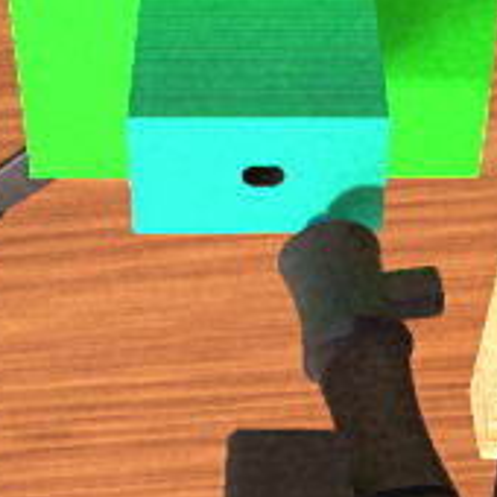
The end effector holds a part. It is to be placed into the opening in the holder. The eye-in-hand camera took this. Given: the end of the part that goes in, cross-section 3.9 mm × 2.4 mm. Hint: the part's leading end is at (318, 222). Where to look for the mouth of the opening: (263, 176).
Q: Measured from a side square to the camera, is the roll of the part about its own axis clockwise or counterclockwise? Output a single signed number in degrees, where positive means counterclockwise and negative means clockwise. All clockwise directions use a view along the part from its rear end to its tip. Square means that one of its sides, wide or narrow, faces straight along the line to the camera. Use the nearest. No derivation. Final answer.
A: -14
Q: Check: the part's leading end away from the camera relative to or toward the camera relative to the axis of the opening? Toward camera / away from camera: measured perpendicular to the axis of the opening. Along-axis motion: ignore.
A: Away
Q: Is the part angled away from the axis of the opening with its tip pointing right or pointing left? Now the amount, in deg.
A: Left, 9°
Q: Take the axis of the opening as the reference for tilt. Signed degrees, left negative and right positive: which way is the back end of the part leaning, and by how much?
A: +9°
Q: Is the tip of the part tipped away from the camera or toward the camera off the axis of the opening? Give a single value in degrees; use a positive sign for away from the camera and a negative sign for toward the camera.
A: 0
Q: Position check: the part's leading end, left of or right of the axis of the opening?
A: Right
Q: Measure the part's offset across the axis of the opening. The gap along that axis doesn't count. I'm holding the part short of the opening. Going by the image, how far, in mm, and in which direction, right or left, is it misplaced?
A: 5 mm, right
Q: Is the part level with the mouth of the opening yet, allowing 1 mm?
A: Yes
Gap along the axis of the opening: 0 mm
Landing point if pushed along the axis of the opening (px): (318, 220)
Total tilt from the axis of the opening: 9°
